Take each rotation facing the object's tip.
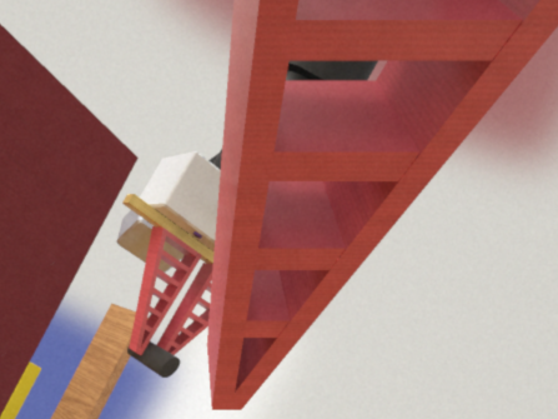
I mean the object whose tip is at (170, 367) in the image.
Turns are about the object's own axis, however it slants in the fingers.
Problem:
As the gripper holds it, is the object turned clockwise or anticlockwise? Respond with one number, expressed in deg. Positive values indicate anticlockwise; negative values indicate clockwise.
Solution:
-19

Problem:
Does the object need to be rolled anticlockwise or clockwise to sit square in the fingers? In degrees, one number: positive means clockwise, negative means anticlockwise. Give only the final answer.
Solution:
-19
